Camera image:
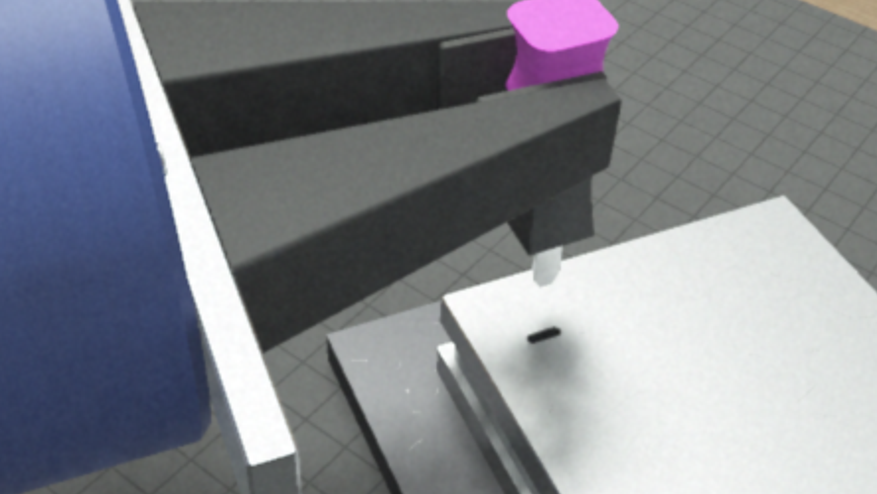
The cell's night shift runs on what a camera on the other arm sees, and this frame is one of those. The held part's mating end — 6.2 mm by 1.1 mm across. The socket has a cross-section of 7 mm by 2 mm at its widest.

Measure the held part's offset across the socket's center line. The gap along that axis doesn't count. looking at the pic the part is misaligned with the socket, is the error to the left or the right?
to the left

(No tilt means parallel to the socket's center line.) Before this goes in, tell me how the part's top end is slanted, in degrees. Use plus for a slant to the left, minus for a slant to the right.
+4°

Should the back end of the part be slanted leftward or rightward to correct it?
It should be slanted rightward.

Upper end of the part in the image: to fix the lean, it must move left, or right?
right

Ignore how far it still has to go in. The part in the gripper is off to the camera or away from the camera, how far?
Away from the camera, 7.3 mm.
